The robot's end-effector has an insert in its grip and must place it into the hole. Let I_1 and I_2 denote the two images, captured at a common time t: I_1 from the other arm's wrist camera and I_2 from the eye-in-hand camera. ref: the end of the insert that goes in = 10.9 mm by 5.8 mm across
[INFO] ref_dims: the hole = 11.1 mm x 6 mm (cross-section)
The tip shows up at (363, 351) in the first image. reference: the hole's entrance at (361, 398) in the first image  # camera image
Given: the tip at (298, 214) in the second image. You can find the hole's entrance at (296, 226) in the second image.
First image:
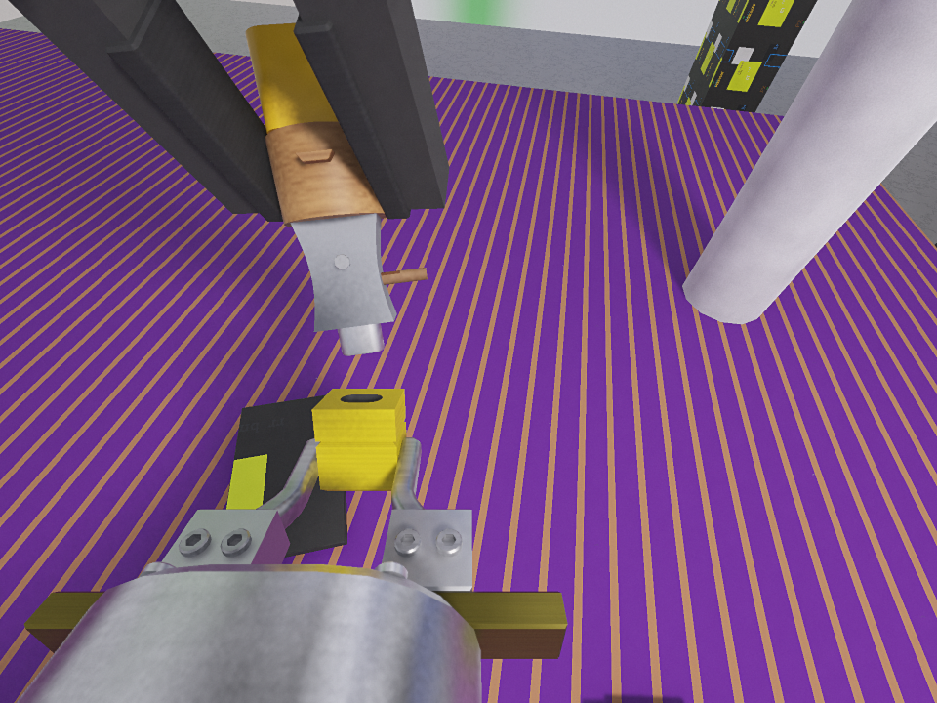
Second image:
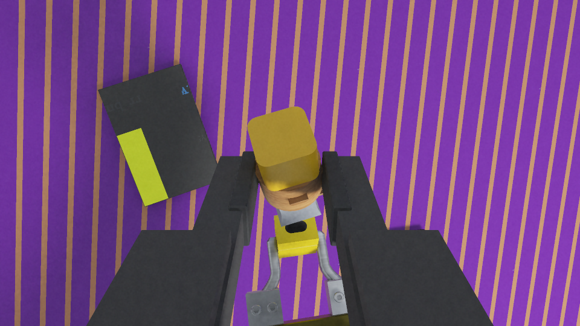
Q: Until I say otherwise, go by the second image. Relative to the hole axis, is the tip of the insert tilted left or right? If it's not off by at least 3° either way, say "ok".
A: Right
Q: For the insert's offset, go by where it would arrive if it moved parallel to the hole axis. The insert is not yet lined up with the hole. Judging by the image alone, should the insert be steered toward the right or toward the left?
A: Toward the left
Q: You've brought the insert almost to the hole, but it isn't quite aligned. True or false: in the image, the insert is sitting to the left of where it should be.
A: False
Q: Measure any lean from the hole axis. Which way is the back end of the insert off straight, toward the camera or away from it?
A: Toward the camera, by 2°.
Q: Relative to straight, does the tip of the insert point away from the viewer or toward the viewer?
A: away
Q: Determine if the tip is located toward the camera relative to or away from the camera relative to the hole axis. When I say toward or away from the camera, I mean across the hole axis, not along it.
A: Away
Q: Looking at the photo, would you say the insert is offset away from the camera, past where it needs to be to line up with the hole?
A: Yes
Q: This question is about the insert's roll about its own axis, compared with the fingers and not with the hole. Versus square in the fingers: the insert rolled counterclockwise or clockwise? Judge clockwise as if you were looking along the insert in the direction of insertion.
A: Counterclockwise
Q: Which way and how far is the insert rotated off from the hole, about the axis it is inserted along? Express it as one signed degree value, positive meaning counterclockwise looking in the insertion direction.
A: +7°
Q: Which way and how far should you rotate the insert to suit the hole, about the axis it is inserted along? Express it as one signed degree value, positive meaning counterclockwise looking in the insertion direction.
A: -7°
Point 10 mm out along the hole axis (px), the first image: (358, 362)
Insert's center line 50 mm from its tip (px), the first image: (324, 141)
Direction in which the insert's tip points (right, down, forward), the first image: [0.11, 0.96, 0.25]
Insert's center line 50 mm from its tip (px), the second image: (287, 163)
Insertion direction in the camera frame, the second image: [-0.01, 0.52, 0.86]
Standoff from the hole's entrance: 12.7 mm
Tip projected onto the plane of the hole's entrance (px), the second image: (298, 225)
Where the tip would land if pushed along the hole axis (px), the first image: (366, 397)
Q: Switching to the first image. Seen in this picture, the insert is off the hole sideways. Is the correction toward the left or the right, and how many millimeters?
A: Toward the left, 1.4 mm
